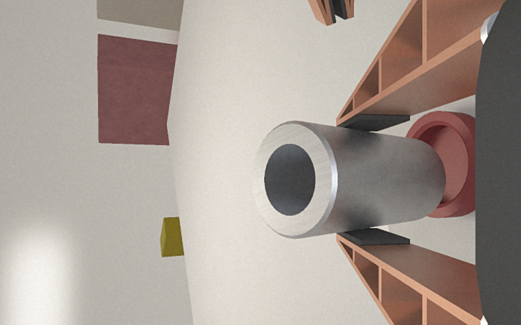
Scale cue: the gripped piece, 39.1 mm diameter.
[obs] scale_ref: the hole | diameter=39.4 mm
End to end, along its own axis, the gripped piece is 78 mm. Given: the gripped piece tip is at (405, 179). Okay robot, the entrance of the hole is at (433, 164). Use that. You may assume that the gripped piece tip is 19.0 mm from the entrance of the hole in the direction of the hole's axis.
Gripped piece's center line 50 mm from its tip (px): (341, 179)
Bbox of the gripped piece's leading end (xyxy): [371, 138, 445, 221]
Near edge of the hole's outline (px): (465, 164)
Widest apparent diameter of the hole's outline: 79 px
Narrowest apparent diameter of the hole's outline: 57 px
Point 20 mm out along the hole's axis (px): (401, 164)
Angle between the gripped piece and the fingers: 52°
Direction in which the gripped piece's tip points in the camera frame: [0.67, 0.00, 0.74]
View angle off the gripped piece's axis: 29°
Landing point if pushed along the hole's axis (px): (436, 179)
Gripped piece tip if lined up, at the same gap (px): (403, 164)
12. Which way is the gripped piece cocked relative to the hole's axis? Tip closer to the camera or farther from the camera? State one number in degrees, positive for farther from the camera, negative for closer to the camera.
+21
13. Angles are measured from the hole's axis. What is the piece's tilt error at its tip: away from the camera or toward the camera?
The tip is off by 21° away from the camera.
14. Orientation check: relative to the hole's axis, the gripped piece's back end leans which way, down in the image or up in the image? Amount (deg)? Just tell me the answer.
Up, 1°
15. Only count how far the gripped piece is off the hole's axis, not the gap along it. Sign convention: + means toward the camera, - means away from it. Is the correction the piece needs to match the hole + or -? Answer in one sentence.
The correction is -.
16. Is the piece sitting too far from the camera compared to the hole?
No
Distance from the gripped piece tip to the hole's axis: 7.7 mm
